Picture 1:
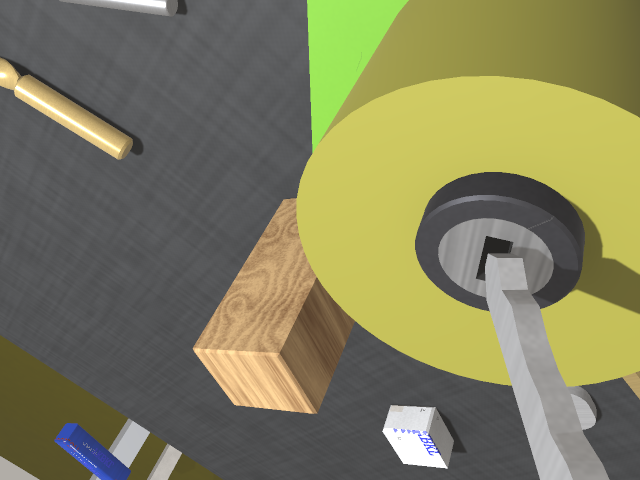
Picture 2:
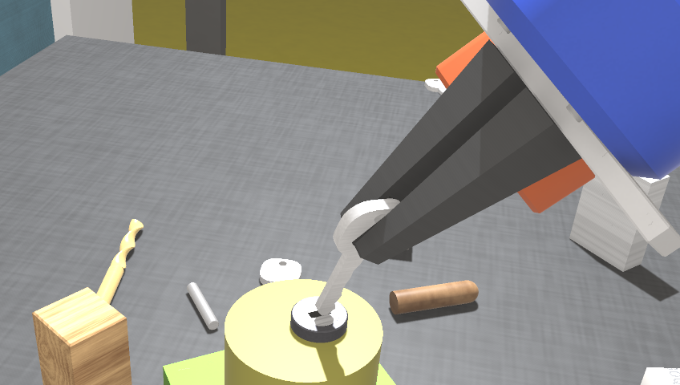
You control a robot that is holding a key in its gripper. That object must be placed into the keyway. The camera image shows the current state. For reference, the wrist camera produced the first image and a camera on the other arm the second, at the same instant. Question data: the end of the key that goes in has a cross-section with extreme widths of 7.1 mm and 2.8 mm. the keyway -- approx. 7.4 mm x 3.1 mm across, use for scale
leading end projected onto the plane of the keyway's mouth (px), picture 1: (499, 256)
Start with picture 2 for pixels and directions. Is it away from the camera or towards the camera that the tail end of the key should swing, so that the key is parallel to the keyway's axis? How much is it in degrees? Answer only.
away, 15°
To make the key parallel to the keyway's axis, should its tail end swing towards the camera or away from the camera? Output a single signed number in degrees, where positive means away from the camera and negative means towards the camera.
15
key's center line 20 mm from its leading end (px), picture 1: (548, 406)
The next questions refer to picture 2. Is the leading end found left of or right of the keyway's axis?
right
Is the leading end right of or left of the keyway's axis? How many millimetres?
right, 1.1 mm
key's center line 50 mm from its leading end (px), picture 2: (377, 213)
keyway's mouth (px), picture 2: (319, 313)
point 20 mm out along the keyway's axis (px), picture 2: (323, 263)
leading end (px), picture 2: (323, 311)
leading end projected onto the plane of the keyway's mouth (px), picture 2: (322, 313)
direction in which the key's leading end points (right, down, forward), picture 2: [-0.32, 0.67, 0.67]
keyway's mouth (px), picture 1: (493, 260)
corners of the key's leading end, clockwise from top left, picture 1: (488, 253), (512, 253), (508, 267), (484, 267)
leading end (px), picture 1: (498, 260)
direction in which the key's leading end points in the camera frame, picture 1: [0.00, -0.63, 0.78]
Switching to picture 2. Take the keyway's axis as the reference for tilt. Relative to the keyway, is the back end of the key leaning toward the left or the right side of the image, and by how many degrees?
Toward the right side, 15 degrees
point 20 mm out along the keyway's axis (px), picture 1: (460, 406)
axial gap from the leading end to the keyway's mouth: 0.7 mm
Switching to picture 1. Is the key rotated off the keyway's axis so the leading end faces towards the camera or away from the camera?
away
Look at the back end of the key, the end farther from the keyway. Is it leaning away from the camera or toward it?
Toward it
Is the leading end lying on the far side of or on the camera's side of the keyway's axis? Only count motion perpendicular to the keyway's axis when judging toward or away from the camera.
camera's side
